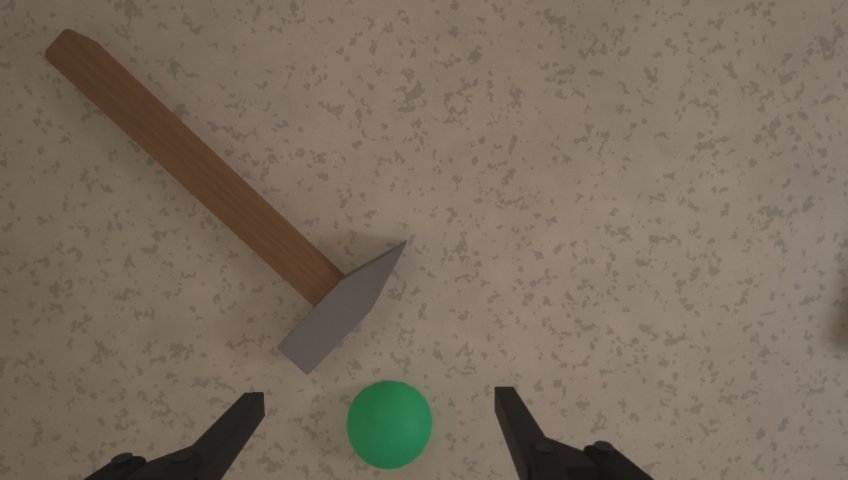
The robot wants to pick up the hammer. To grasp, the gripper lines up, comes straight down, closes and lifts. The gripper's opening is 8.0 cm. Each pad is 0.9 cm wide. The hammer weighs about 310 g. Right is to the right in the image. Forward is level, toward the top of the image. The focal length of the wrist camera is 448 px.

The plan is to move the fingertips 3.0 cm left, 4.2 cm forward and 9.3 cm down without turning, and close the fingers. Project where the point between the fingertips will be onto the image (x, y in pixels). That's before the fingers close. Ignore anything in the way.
(337, 250)

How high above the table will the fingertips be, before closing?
1.3 cm

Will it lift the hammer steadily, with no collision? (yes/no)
no

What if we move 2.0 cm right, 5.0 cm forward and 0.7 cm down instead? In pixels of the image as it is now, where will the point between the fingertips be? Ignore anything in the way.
(436, 257)

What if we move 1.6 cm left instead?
(333, 402)

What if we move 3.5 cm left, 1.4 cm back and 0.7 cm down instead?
(287, 430)
